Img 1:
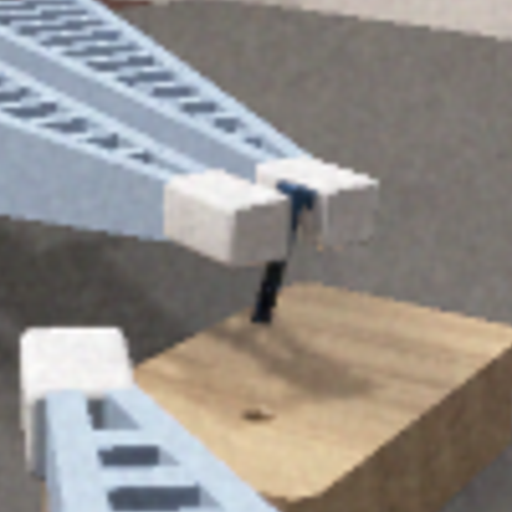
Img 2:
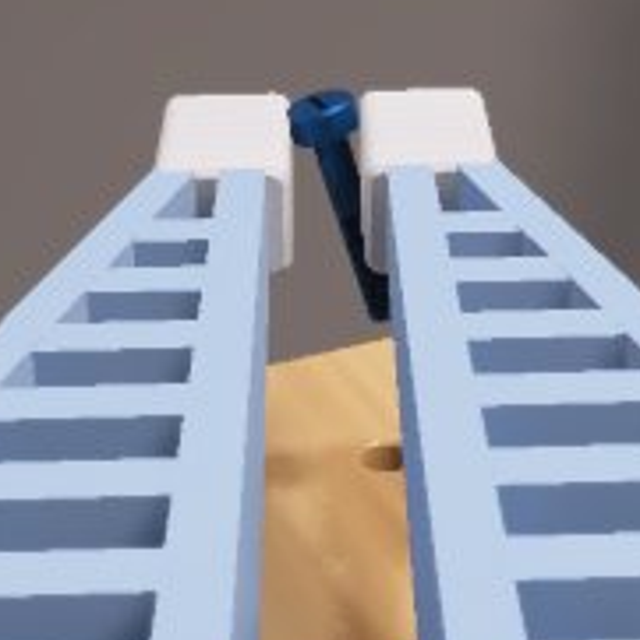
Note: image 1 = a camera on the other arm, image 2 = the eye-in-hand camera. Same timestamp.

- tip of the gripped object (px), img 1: [260, 322]
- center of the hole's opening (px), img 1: [258, 414]
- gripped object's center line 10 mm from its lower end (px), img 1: [279, 252]
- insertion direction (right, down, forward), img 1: [0.02, 0.93, 0.36]
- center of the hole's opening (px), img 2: [387, 455]
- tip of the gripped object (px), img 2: [386, 314]
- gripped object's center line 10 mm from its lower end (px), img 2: [351, 208]
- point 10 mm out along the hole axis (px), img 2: [386, 352]
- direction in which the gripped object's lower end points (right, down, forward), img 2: [0.28, 0.90, 0.34]
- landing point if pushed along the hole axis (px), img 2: [388, 456]
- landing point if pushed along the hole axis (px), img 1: [257, 414]
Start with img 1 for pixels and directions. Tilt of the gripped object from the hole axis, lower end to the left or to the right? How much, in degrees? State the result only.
left, 13°
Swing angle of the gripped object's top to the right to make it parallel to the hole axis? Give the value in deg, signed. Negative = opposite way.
-13
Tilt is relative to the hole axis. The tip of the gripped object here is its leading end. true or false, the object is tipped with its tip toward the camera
true
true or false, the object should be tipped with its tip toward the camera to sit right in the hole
false
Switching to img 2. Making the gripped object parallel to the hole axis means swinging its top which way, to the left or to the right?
right
